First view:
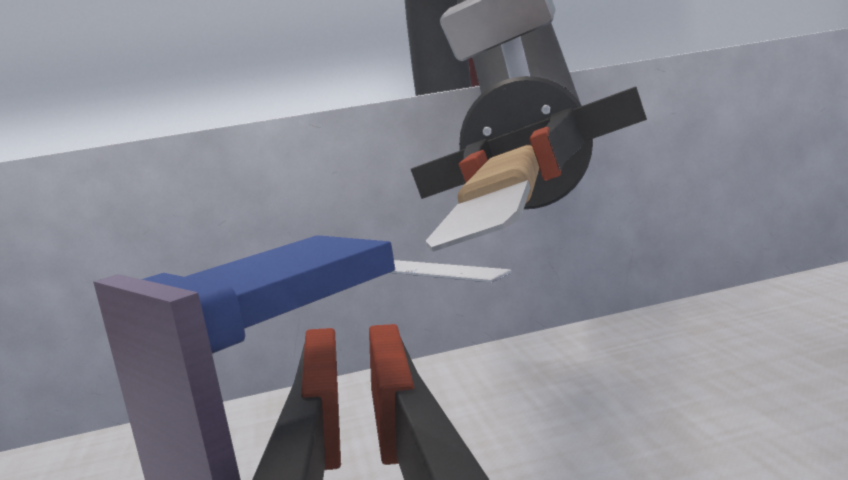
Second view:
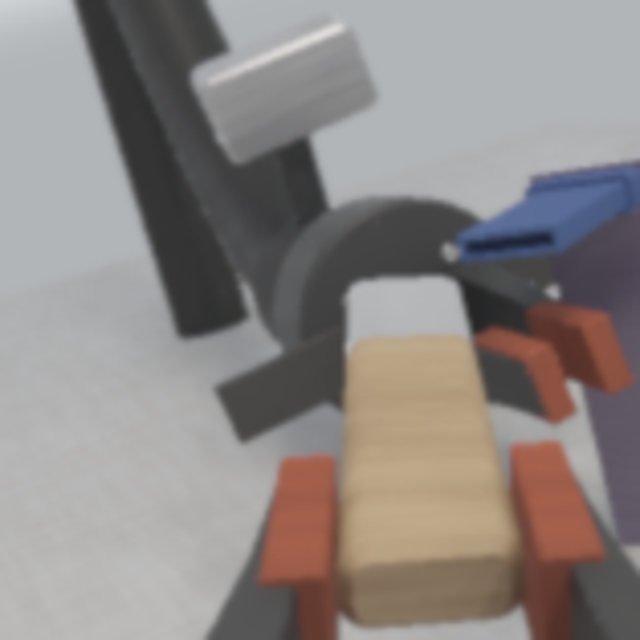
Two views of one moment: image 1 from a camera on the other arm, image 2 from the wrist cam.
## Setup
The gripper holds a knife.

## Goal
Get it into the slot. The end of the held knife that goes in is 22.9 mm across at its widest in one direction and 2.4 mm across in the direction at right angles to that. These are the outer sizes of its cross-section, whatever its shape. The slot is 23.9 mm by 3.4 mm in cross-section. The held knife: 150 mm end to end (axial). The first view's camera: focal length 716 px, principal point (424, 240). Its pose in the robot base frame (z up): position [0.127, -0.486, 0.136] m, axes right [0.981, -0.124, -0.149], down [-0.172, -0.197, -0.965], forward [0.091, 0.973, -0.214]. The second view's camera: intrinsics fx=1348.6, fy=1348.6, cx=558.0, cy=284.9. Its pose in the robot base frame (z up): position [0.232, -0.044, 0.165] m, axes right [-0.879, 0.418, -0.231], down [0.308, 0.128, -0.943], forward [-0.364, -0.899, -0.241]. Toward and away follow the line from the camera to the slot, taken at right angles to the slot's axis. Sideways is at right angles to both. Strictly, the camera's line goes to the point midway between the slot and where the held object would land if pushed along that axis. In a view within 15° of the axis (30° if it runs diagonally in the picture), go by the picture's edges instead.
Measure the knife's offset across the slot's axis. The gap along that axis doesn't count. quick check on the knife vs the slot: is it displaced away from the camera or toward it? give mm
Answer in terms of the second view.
away from the camera, 16.1 mm

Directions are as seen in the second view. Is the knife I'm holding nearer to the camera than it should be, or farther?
It's farther than it should be.

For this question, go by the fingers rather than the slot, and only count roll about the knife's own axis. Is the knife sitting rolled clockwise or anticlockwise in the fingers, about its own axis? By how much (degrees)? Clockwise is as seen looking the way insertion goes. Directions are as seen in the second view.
0 degrees

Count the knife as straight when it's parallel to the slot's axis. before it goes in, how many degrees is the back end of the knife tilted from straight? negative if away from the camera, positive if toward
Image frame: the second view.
+33°

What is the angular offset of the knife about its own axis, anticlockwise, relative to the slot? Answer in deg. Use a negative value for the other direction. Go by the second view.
-13

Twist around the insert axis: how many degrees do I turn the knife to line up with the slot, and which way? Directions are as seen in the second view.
13°, counterclockwise

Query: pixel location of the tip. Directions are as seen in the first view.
(467, 237)

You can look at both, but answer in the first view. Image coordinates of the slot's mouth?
(353, 252)

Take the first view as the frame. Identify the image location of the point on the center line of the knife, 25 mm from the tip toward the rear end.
(480, 217)

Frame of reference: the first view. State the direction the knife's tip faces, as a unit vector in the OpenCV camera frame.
[-0.19, 0.21, -0.96]

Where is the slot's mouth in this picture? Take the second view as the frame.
(507, 244)

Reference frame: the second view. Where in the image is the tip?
(403, 281)

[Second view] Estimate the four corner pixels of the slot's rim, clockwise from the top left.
(462, 242), (550, 232), (553, 246), (465, 256)

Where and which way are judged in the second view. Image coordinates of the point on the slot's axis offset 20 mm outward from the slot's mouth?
(463, 271)

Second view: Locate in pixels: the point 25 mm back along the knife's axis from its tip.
(405, 310)

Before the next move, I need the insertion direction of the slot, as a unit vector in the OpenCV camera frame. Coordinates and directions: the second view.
[0.45, -0.32, 0.83]

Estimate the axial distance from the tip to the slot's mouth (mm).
19.5 mm

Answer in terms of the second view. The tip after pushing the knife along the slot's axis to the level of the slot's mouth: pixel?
(448, 255)

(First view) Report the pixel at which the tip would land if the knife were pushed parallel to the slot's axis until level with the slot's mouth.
(404, 261)

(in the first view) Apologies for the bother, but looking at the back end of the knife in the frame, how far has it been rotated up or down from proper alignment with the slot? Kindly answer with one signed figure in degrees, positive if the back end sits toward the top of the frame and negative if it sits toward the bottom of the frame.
+8°

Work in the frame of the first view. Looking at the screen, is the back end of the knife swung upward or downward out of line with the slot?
upward
